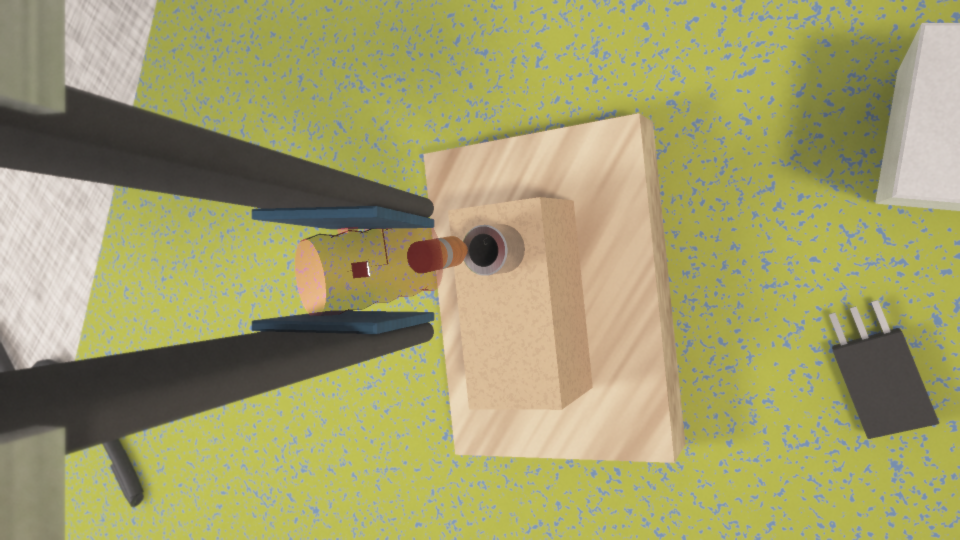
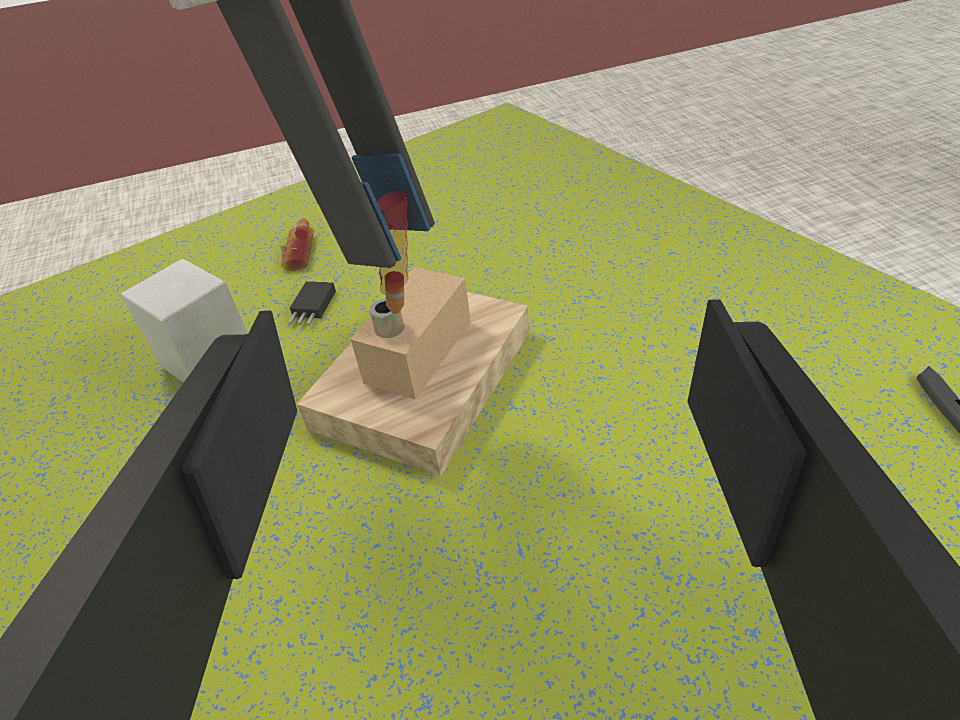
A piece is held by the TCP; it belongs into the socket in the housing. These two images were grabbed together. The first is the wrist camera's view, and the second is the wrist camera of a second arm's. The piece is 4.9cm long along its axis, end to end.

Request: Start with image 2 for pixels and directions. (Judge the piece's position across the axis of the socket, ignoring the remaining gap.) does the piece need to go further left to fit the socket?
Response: yes
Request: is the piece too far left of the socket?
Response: no
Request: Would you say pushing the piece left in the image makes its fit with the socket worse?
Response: No
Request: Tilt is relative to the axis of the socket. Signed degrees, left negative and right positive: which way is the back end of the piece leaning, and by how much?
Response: +8°
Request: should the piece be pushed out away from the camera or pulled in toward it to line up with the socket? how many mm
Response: pushed out away from the camera, 4.2 mm
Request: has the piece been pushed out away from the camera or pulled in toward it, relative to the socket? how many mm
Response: pulled in toward the camera, 4.2 mm
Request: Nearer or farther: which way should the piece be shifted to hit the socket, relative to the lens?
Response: Farther
